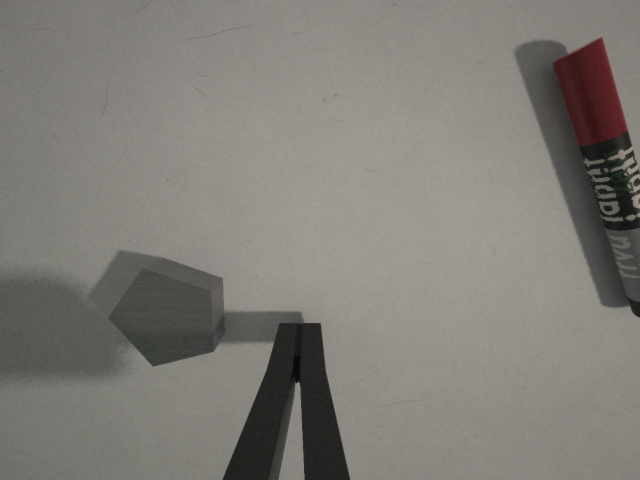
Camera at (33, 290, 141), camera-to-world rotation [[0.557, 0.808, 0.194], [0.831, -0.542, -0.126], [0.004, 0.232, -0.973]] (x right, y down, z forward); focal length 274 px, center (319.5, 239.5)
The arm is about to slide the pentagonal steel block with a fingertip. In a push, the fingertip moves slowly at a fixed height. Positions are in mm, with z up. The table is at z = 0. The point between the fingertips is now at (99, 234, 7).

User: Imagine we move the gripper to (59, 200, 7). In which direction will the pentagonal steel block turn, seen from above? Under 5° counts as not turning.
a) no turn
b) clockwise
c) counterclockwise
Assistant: a
